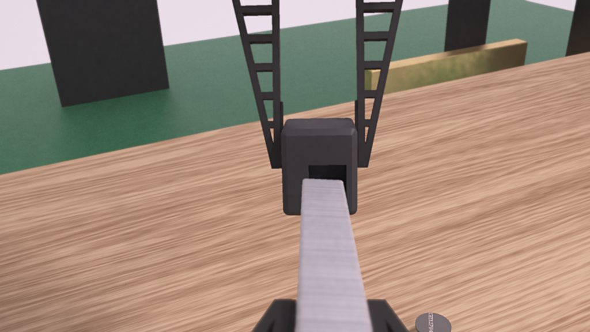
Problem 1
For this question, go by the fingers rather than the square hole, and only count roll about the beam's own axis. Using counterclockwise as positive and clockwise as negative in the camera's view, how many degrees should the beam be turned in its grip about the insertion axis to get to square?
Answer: +4°
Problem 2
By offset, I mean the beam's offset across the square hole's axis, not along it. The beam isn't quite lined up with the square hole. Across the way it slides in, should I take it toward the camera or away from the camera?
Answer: away
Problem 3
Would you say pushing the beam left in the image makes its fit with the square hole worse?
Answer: Yes
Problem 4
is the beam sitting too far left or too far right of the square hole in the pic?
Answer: too far left
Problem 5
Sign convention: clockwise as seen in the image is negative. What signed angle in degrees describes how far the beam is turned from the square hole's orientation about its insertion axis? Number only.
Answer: -4
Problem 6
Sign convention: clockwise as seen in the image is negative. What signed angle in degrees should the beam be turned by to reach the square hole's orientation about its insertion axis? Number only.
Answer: 4
